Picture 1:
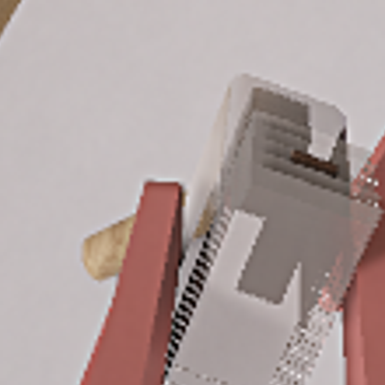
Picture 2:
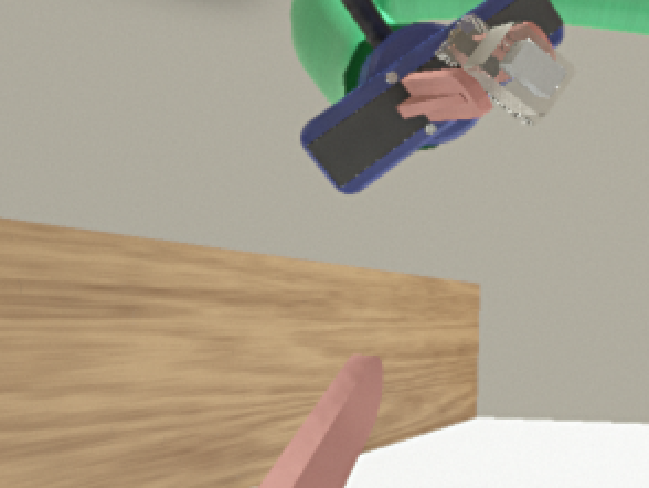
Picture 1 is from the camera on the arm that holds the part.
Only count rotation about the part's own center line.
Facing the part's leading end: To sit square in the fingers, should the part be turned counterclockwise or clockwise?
clockwise
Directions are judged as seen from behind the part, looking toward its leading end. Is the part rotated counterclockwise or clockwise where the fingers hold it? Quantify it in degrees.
clockwise, 18°
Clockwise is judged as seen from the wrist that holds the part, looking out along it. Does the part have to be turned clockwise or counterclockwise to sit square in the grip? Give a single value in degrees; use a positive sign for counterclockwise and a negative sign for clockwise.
18
